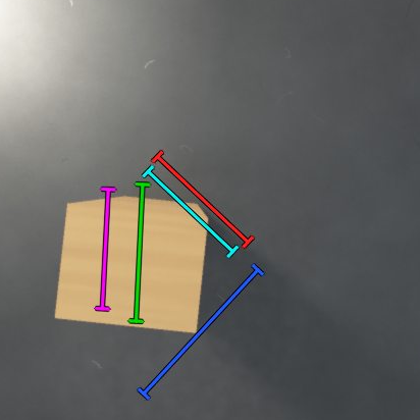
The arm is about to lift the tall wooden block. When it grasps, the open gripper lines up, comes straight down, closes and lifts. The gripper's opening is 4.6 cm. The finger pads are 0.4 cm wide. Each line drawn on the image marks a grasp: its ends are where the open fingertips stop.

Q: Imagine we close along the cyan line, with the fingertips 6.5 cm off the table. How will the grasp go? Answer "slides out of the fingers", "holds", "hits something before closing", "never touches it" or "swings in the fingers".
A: slides out of the fingers
